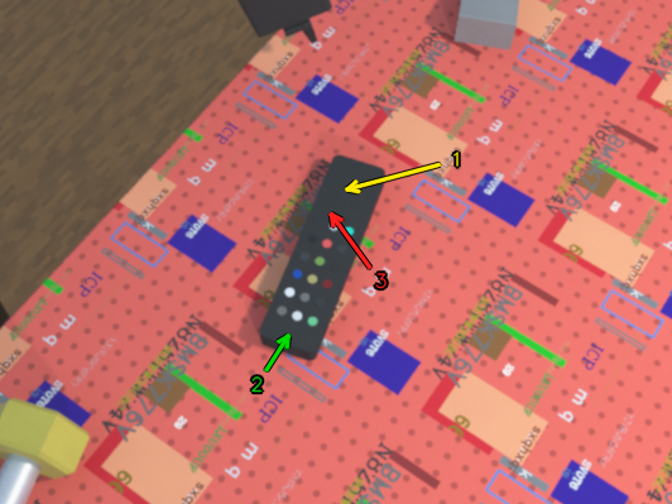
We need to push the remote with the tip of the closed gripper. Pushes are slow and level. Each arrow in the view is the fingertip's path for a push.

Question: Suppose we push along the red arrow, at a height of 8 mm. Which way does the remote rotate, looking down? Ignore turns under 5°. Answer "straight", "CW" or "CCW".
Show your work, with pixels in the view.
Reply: The push goes from [369, 267] to [331, 214].
In the view, it goes mostly up.
The center of mass is at [325, 253].
The push's line passes right of the center of mass.
Pushing up, right of the center of mass, turns it counterclockwise.
Answer: CCW
